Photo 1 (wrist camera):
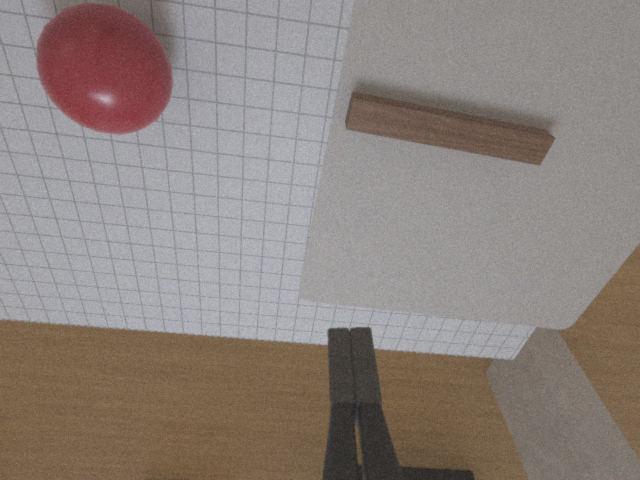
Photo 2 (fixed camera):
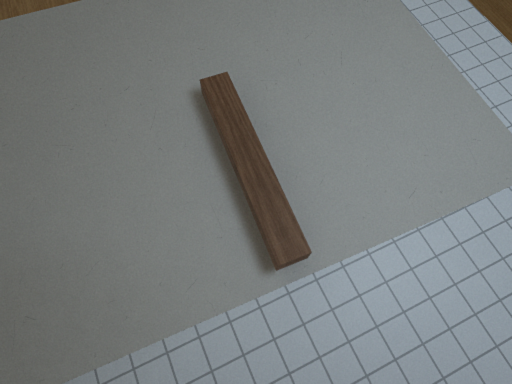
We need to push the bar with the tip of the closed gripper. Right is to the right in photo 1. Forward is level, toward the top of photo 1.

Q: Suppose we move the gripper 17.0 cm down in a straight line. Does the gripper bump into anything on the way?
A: No.
